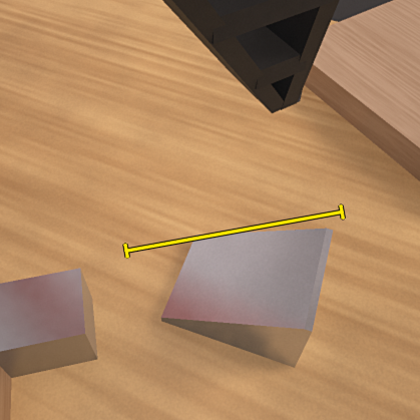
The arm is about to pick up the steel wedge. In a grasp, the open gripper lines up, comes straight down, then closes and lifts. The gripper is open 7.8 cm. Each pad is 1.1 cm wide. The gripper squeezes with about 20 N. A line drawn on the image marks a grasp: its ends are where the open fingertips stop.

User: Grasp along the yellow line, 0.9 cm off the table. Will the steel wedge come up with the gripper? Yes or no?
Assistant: No
